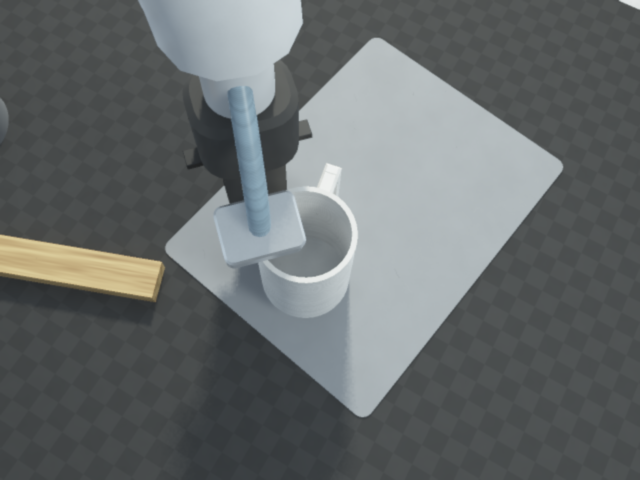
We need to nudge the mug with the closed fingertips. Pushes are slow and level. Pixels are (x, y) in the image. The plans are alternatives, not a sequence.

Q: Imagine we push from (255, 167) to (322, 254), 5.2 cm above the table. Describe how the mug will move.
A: It slides, and turns clockwise by about 15° (seen from above).

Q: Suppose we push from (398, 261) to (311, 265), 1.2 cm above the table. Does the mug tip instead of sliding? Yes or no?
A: No

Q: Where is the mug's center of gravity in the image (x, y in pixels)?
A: (308, 251)

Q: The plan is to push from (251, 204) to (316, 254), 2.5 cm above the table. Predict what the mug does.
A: It slides, and turns clockwise by about 25° (seen from above).

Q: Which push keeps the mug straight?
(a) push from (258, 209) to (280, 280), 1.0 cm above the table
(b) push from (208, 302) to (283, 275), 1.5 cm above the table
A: (b)
